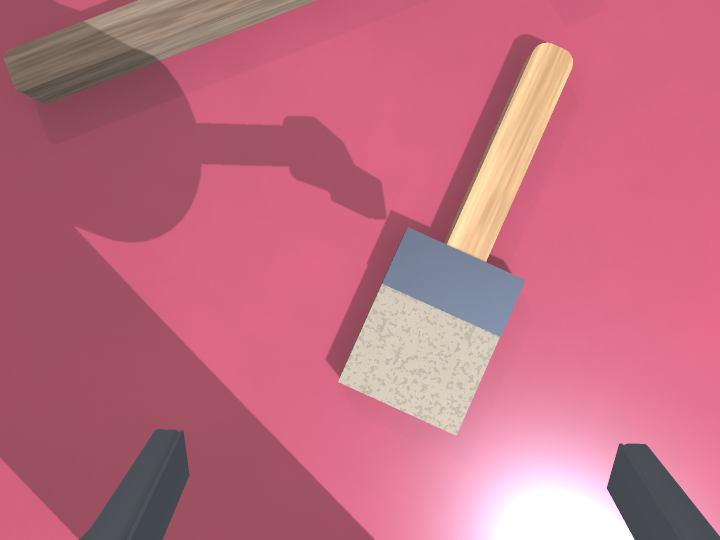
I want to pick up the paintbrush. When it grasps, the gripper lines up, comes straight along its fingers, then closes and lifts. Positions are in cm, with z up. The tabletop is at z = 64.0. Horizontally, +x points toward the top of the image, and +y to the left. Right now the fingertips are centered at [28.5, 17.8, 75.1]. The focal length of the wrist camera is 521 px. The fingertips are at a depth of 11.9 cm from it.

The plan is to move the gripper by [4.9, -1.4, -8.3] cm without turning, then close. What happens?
The fingers miss it, and close on air.
